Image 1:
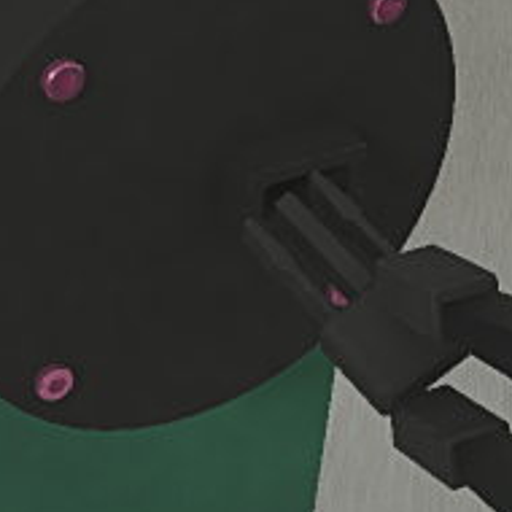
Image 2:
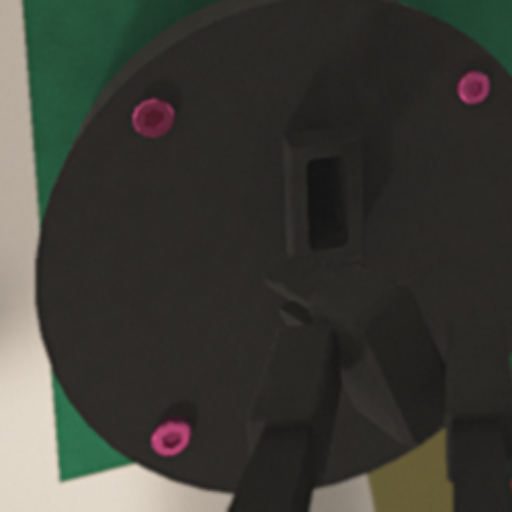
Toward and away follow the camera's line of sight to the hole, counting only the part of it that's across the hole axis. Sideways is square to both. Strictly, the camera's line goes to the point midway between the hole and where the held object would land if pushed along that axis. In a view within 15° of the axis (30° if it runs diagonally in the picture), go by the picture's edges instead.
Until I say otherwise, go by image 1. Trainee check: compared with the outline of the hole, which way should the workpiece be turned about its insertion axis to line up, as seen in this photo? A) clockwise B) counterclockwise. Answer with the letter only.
A
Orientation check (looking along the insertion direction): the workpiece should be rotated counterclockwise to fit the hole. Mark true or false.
False
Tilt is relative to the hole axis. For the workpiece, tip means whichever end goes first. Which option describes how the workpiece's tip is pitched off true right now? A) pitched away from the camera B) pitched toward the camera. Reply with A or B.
B
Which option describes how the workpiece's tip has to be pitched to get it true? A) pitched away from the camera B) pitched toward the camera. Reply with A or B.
A
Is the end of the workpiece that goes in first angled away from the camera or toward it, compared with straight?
toward
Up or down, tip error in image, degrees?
Up 3°
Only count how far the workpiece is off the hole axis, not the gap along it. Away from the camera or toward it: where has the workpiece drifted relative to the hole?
Toward it
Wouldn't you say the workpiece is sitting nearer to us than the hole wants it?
Yes
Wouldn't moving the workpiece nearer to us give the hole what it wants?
No
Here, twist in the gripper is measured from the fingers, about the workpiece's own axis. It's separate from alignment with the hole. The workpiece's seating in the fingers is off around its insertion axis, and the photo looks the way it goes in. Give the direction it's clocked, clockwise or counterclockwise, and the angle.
counterclockwise, 25°
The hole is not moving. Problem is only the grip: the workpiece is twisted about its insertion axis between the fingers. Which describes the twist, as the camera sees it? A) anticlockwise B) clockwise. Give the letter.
A
